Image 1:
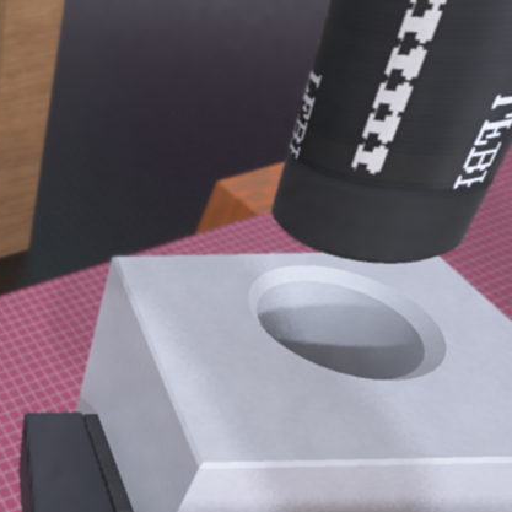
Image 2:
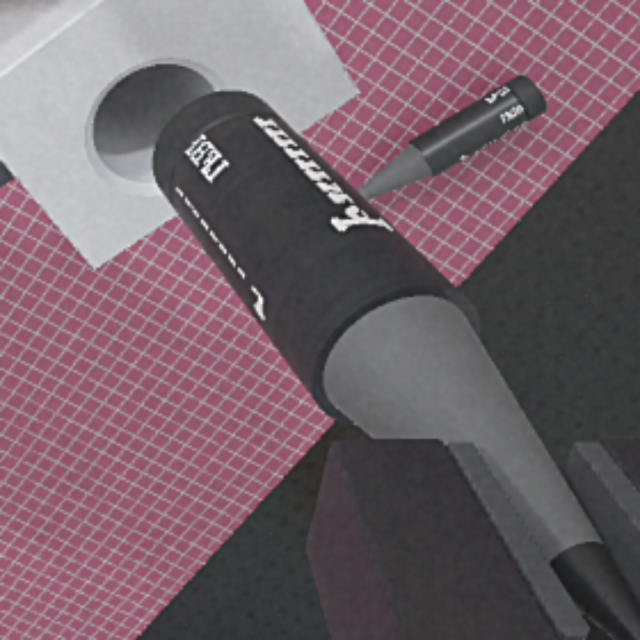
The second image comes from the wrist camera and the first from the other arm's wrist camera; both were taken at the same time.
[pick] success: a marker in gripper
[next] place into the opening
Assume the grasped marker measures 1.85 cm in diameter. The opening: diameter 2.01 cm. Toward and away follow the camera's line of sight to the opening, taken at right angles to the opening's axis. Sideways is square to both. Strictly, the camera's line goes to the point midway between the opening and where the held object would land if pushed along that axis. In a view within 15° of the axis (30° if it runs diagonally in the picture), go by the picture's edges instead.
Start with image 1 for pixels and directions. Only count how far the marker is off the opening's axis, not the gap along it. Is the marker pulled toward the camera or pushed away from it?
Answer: pulled
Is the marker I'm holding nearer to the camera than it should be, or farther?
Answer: It's nearer than it should be.
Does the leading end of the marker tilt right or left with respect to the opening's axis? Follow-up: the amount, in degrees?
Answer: 6 degrees right
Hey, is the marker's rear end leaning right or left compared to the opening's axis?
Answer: Left
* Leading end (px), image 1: (359,226)
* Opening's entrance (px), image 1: (342,316)
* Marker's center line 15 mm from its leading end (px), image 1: (411,91)
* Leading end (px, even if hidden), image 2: (212,147)
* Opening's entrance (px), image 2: (159,129)
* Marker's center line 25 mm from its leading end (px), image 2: (292,239)
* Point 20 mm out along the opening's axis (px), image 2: (194,191)
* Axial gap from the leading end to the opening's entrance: 0.0146 m
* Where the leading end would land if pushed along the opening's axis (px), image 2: (185,105)
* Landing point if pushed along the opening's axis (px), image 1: (306,321)
